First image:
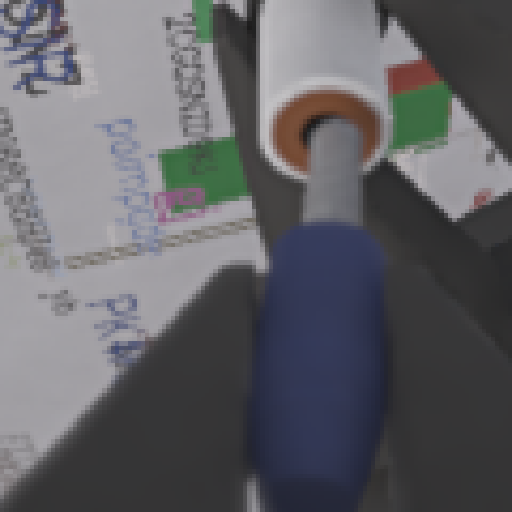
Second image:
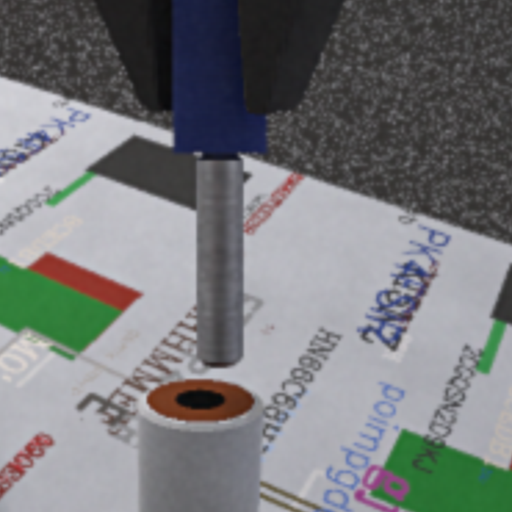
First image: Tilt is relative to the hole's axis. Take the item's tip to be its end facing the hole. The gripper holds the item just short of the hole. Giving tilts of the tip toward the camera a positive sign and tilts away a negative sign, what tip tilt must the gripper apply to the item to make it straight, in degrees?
+6°

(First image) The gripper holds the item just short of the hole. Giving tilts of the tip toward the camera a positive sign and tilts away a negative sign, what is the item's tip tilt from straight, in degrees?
-6°

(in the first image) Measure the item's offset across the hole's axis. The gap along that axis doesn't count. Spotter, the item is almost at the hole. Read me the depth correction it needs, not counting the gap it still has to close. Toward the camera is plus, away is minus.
-1.6 mm

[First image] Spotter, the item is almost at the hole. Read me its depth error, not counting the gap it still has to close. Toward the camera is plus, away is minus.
+1.6 mm

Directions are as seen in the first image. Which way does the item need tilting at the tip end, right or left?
Left

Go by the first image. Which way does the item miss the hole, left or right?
right

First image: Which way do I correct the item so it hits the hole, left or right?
left
